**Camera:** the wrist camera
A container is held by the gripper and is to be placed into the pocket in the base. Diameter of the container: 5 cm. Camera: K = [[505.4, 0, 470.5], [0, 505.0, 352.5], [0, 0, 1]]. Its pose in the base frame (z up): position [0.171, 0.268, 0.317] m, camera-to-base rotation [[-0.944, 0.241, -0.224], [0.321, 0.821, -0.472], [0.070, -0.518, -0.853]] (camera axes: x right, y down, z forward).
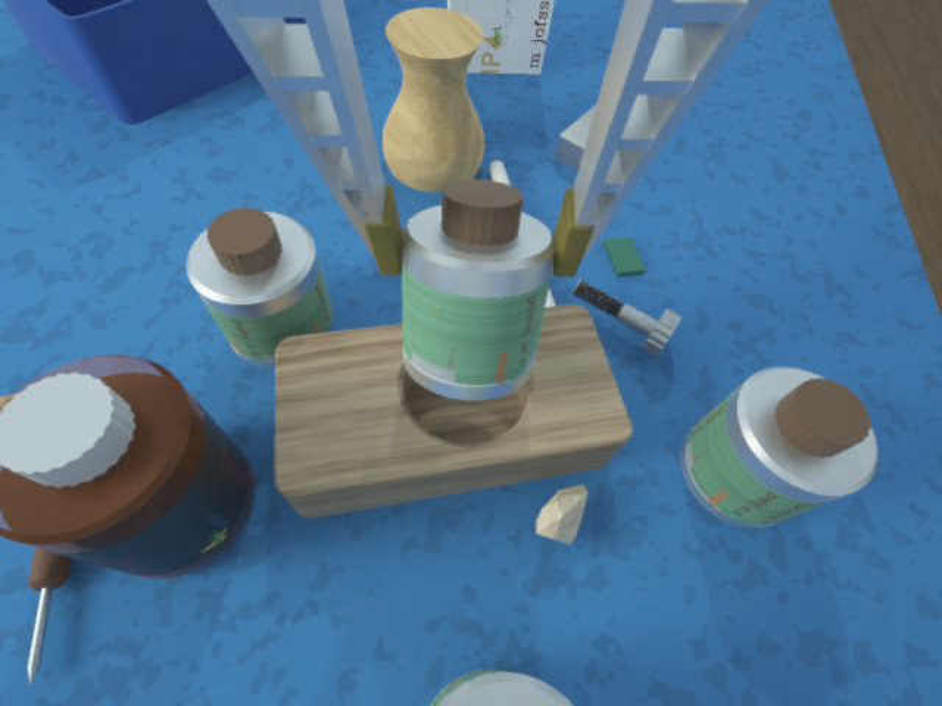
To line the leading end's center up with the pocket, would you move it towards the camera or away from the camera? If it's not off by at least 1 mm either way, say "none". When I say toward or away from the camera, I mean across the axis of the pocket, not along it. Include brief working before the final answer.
Leading end at (468, 360), pocket at (466, 382)
Gap along the axis ≈ 13.0 mm
Pushed straight in, it lands at (466, 376)
Its miss has a component of 5.7 px away from the camera
Scale that way ≈ 2.18 px/mm
Offset = 5.7 / 2.18 = 2.6 mm
So: Towards
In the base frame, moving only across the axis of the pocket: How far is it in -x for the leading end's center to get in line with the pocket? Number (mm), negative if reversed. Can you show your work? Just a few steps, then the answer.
Move right ≈ 0.4 mm, along [-0.91, 0.43, 0.00]
Move away from the camera ≈ -2.6 mm, along [-0.43, -0.91, 0.00]
x: 0.4 × -0.91 + -2.6 × -0.43 = 0.8 mm
So: -0.8
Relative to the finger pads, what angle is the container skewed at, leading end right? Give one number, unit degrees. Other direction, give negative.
-4
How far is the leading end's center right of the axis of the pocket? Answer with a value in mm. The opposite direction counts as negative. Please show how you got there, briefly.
Leading end at (468, 360), pocket at (466, 382)
Gap along the axis ≈ 13.0 mm
Pushed straight in, it lands at (466, 376)
Its miss has a component of 1.1 px left
Scale that way ≈ 2.47 px/mm
Offset = 1.1 / 2.47 = 0.4 mm
So: -0.4
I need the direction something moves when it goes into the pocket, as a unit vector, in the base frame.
[0.00, 0.00, -1.00]
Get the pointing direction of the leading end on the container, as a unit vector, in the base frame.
[0.13, 0.35, -0.93]
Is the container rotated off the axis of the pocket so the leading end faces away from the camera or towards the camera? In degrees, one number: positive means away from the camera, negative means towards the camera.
-22
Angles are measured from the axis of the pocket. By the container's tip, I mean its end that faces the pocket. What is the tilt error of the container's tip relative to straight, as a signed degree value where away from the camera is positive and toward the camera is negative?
-22°
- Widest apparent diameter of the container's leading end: 120 px
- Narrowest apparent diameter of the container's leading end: 73 px
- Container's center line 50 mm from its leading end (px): (479, 238)
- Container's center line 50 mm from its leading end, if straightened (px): (479, 276)
